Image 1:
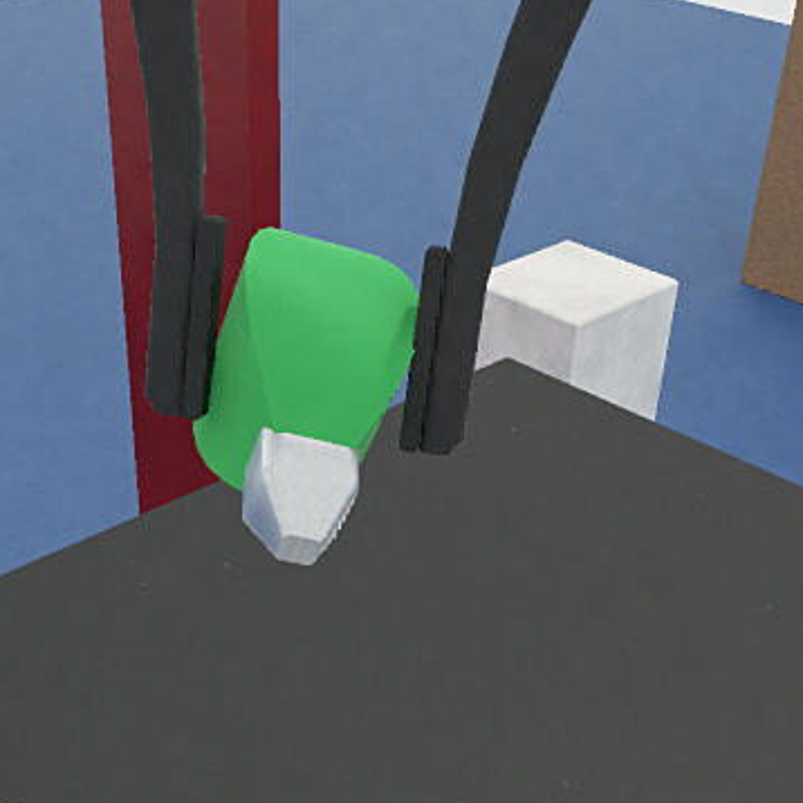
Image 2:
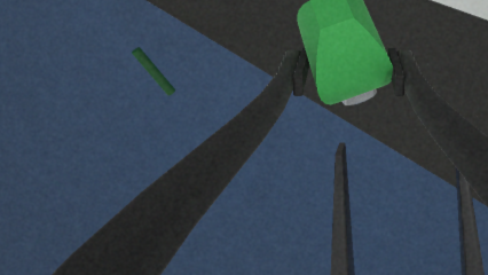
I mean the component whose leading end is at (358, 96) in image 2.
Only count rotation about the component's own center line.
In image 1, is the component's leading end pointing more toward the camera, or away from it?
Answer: toward

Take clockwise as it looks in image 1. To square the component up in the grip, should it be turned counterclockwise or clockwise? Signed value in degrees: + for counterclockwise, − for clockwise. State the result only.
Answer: 16.8

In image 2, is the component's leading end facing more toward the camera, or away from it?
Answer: away

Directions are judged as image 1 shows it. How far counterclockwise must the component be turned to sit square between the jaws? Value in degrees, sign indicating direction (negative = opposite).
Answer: 16.8

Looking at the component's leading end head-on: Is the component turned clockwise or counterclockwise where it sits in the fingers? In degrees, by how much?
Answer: 16.8° clockwise

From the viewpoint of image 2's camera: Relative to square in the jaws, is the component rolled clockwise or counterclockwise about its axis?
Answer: counterclockwise
